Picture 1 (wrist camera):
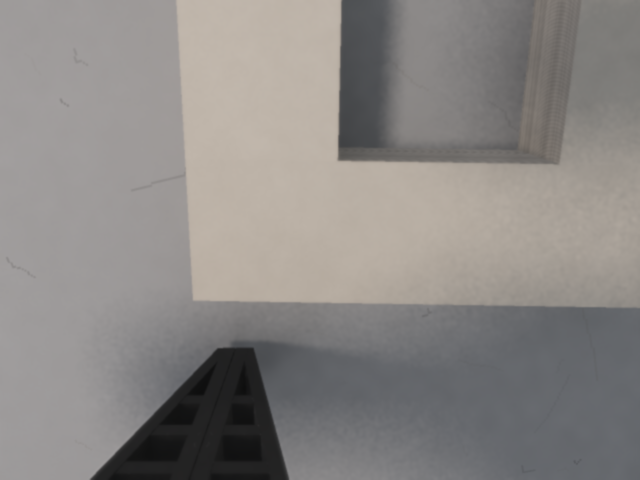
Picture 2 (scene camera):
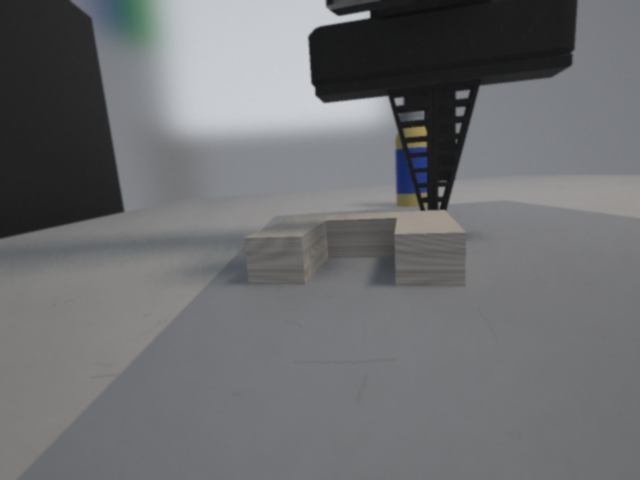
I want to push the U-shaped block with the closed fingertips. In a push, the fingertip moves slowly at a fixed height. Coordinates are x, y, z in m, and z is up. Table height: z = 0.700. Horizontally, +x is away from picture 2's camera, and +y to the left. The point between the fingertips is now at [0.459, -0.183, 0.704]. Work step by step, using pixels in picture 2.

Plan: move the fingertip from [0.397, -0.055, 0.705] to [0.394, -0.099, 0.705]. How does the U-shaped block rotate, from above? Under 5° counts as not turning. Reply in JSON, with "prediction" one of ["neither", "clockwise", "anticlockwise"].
Center of mass: [360, 240]
Path: [194, 270] to [290, 265]
Looking along the push, its line passes 0.023 m right of the center of mass.
Pushing on the right turns it counterclockwise.
Answer: {"prediction": "anticlockwise"}
